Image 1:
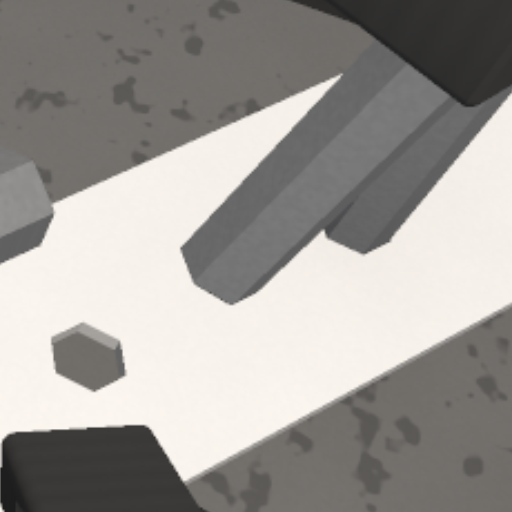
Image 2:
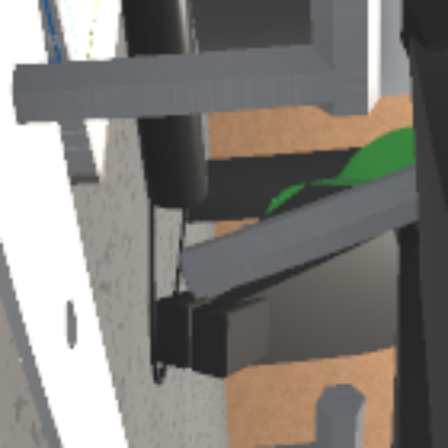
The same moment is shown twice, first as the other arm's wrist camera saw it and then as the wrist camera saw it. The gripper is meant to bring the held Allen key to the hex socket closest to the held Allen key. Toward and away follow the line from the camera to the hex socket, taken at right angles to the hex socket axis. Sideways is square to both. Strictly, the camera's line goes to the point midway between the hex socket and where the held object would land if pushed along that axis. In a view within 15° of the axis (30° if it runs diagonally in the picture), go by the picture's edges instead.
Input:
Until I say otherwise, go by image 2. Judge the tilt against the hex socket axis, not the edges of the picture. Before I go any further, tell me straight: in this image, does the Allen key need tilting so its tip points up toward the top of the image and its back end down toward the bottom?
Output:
Yes
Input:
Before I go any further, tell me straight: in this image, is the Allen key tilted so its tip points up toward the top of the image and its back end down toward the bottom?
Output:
No
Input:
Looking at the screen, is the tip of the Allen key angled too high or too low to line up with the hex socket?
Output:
Too low
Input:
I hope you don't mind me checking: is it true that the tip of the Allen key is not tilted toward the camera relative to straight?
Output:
Yes
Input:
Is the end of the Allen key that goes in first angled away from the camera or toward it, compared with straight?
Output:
away
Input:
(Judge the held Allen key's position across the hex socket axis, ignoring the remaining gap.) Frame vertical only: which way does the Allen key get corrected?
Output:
Toward the bottom
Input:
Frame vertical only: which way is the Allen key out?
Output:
Toward the top
